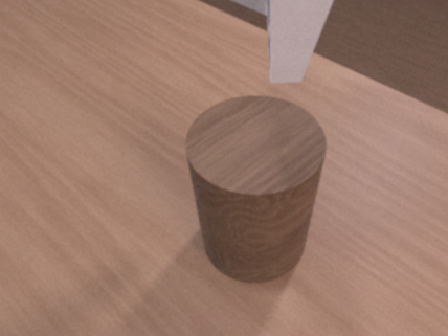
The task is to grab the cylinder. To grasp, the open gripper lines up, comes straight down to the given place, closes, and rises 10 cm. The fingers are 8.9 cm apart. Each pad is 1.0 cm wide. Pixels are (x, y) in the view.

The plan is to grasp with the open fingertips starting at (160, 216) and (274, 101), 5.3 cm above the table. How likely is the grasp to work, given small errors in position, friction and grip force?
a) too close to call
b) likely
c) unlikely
a
